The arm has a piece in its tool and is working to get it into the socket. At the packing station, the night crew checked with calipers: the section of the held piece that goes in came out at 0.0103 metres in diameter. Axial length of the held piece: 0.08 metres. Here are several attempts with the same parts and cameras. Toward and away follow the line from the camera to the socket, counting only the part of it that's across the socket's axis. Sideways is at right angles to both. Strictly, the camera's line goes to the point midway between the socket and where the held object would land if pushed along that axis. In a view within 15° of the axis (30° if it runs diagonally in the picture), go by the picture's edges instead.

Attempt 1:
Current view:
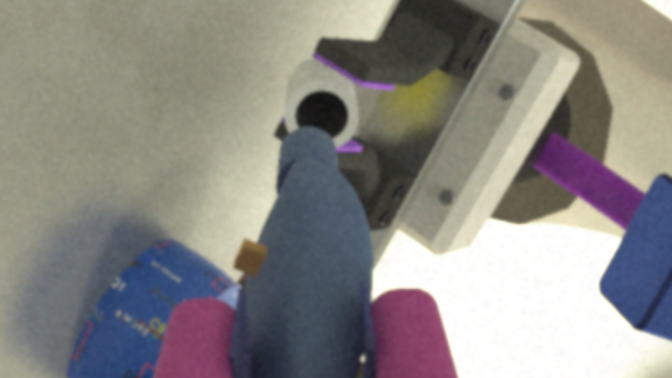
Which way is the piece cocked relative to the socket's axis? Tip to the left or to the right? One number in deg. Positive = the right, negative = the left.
1
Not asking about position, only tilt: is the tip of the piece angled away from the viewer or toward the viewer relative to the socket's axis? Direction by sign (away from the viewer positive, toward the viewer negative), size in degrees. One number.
-1

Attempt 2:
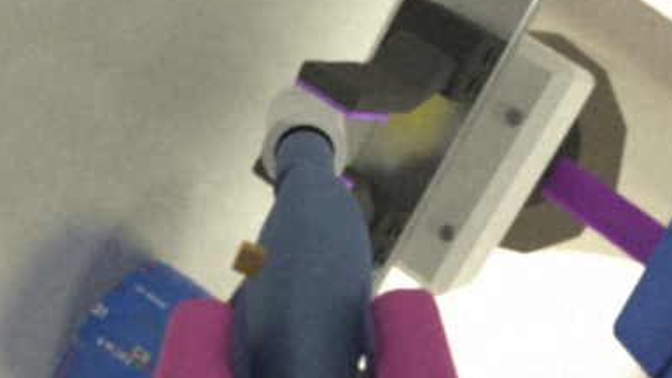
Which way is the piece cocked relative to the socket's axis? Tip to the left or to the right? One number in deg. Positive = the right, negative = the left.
0
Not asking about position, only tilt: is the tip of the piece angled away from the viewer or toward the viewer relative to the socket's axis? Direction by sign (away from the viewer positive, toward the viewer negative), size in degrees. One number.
0

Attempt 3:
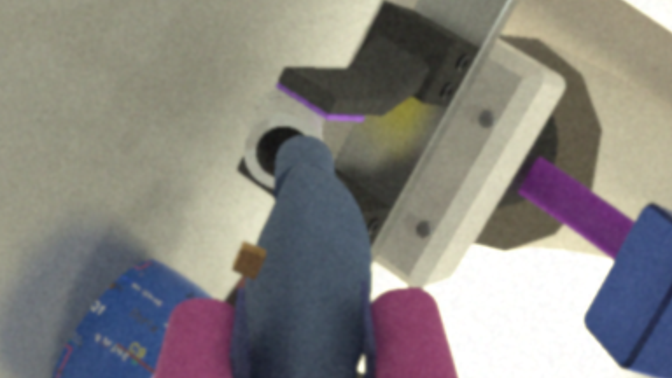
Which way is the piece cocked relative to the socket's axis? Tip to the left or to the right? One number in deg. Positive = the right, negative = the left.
0
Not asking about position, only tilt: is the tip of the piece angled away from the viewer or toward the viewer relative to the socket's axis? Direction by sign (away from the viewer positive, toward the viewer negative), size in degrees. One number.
0

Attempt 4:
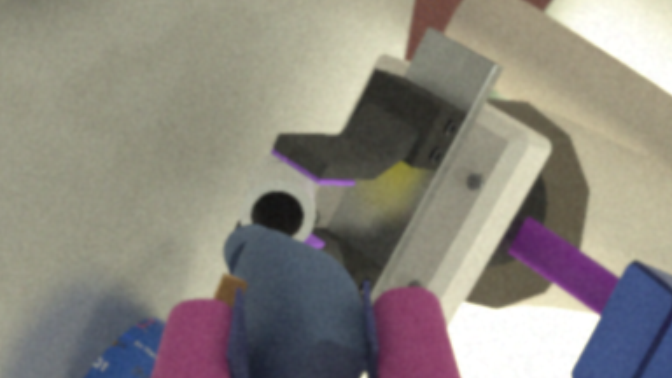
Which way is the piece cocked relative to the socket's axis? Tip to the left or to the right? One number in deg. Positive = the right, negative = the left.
-7
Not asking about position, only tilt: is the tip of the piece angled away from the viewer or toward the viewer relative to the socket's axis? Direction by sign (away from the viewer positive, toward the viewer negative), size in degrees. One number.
12

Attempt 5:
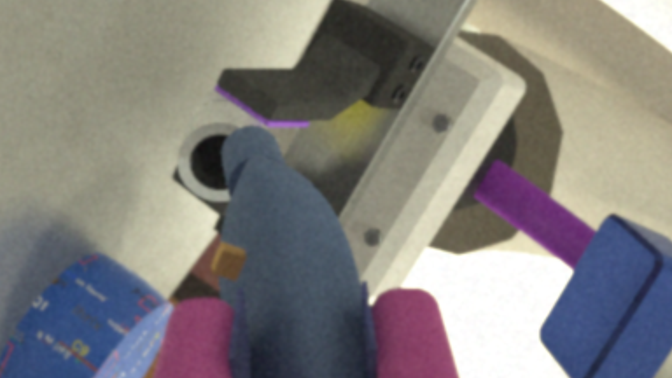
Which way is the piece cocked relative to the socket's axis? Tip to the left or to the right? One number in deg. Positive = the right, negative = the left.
-6

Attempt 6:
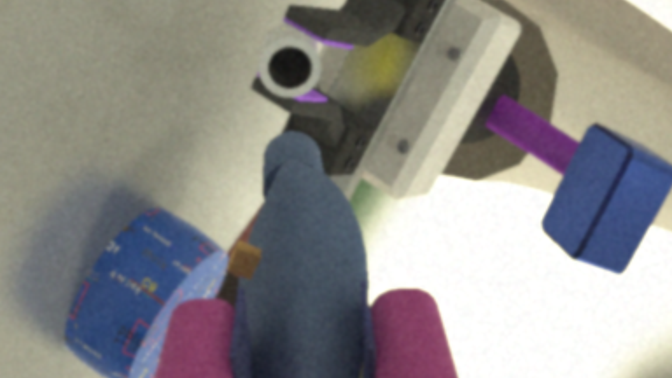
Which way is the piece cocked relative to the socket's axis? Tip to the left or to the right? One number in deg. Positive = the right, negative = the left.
-1
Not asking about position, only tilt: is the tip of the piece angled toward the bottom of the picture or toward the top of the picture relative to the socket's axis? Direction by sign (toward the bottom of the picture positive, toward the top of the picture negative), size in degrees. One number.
0

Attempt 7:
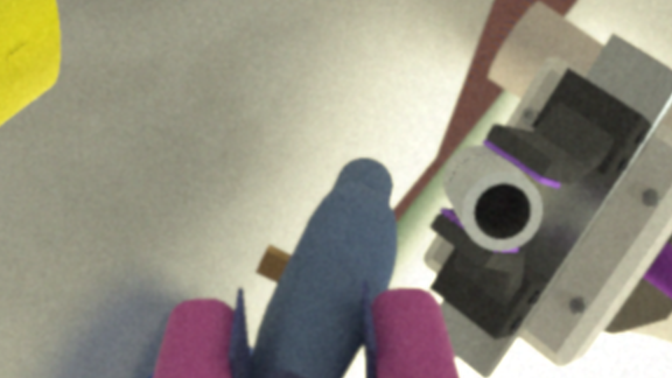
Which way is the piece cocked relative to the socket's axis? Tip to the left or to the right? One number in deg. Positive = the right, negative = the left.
9
